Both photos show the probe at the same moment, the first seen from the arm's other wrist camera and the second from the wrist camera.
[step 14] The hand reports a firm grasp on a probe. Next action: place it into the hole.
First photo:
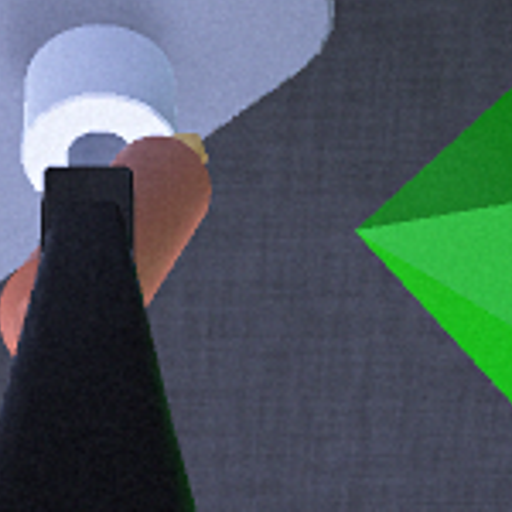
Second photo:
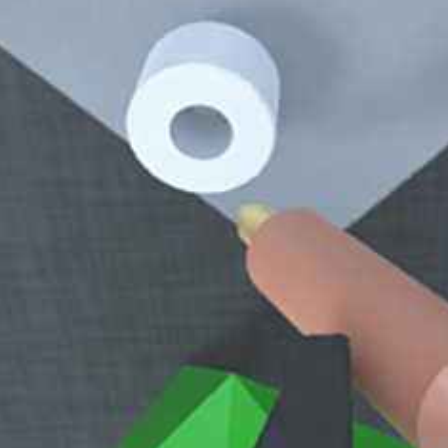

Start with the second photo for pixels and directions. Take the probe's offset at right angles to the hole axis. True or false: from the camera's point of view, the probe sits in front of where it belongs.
False

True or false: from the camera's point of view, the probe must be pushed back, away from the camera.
False

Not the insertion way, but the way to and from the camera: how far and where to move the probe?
10.0 mm closer to the camera

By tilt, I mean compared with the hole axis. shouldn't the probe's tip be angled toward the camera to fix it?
yes

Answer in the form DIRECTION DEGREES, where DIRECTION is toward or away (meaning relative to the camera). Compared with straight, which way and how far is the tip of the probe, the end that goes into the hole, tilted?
away 22

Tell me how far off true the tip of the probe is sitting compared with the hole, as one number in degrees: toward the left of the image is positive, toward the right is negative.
20°

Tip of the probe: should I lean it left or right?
Right.

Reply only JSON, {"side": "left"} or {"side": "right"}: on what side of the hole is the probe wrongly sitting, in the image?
{"side": "right"}

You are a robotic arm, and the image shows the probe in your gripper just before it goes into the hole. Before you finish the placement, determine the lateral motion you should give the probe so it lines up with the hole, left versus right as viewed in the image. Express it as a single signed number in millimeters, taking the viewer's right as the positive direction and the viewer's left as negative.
-6.3 mm

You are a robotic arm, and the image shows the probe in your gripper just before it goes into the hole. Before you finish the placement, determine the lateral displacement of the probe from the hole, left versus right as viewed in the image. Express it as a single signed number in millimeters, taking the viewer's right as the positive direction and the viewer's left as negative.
+6.3 mm
